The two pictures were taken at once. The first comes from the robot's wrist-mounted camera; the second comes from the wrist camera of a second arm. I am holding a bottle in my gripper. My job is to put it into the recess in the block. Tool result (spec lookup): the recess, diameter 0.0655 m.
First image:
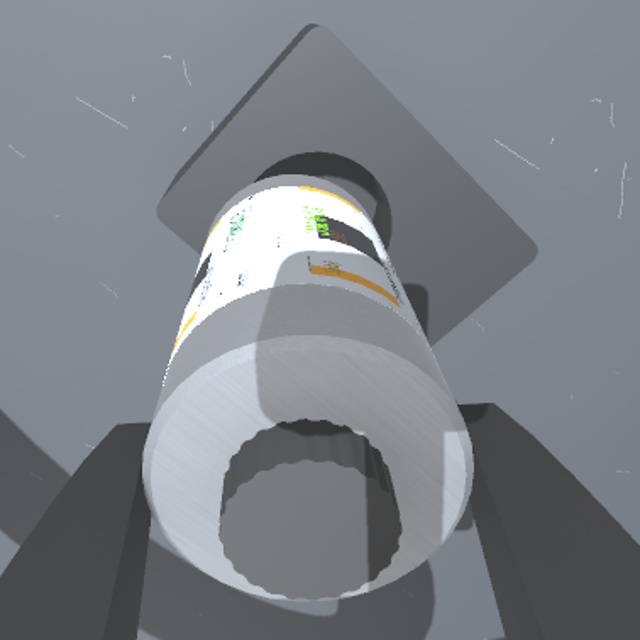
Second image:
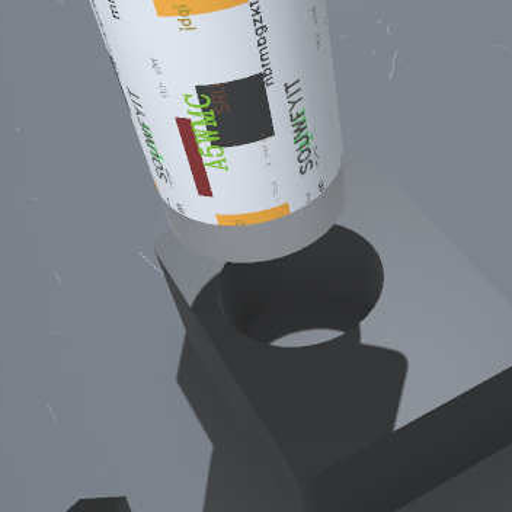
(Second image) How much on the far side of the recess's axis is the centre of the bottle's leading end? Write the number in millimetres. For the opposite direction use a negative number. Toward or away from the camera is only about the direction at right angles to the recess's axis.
5.8

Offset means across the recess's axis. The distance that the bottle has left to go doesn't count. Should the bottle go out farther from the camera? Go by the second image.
No

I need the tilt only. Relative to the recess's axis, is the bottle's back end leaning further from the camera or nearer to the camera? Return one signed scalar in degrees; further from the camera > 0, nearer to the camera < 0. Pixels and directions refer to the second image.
0
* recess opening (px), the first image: (314, 229)
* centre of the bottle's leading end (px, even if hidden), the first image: (291, 259)
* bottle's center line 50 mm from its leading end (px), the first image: (295, 317)
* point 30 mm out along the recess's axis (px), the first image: (318, 253)
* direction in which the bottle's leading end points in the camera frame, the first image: [0.03, -0.42, 0.91]
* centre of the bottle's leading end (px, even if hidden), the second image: (258, 200)
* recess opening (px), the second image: (300, 280)
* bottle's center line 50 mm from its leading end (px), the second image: (229, 79)
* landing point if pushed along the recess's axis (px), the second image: (275, 274)
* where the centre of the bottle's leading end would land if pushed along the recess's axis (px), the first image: (289, 227)

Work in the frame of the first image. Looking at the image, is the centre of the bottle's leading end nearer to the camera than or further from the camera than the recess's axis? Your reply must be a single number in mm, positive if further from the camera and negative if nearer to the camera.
-2.3

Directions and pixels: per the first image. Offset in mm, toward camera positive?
2.3 mm
